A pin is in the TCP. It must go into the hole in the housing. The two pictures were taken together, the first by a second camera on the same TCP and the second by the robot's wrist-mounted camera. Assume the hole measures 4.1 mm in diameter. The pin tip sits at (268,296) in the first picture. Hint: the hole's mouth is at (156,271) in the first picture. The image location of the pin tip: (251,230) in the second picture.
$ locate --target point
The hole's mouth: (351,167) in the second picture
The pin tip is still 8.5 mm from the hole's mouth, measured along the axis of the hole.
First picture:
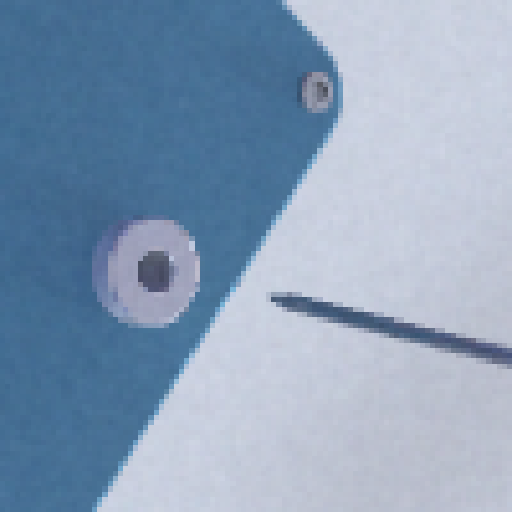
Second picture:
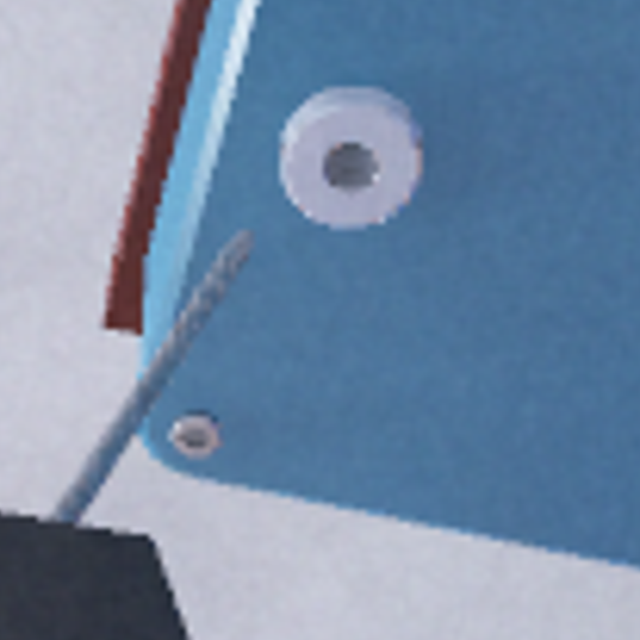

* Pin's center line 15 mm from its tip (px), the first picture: (387,326)
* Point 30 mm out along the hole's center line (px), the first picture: (348,277)
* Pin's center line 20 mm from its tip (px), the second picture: (176,346)
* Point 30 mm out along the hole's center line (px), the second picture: (365,369)
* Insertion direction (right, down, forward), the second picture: [0.12, -0.57, 0.81]
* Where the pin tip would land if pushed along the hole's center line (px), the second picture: (252,178)
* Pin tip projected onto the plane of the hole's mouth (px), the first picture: (217,294)

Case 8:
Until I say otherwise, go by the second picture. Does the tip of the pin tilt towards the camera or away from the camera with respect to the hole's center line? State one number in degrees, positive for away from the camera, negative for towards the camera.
5

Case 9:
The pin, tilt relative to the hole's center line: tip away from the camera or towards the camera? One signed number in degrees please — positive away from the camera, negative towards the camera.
5

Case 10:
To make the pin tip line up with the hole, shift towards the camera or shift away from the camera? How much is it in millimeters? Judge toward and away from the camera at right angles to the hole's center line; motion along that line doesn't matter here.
0.4 mm towards

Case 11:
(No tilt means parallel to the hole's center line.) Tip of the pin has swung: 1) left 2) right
2

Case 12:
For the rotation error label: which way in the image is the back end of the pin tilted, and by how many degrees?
Left, 14°
